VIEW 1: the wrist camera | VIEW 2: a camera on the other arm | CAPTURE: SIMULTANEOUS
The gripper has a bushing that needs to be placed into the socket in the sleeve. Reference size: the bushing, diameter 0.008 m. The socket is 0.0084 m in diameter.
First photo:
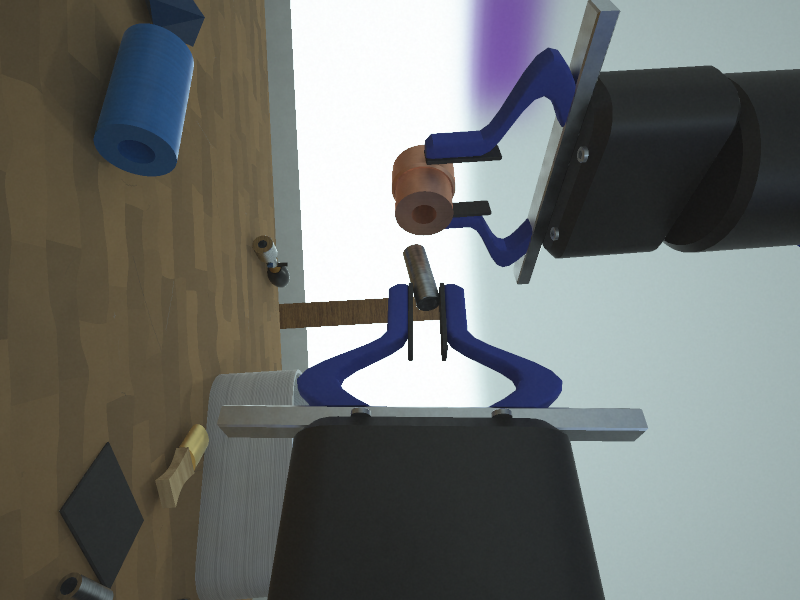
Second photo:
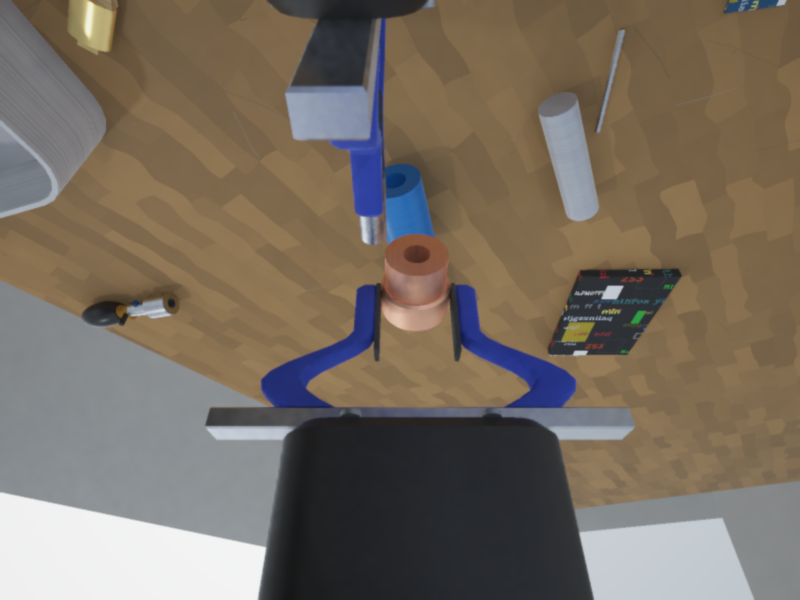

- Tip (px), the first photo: (414, 252)
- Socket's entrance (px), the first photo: (424, 214)
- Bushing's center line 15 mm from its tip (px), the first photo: (423, 284)
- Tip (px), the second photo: (373, 234)
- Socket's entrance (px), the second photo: (416, 253)
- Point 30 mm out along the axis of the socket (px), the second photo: (419, 164)
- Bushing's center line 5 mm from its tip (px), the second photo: (372, 223)
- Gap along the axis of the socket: 5 mm
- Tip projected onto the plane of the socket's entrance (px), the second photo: (374, 247)
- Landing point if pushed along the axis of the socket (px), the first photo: (414, 242)
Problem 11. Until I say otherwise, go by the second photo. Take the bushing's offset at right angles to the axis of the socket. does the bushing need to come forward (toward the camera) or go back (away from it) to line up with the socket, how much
forward, 3 mm
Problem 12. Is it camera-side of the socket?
No.
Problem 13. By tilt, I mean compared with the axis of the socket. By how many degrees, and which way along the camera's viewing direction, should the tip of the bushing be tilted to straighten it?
12° toward the camera
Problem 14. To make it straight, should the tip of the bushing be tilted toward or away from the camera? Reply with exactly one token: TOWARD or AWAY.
TOWARD
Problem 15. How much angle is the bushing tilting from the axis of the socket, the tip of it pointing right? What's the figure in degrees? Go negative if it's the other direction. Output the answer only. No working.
0
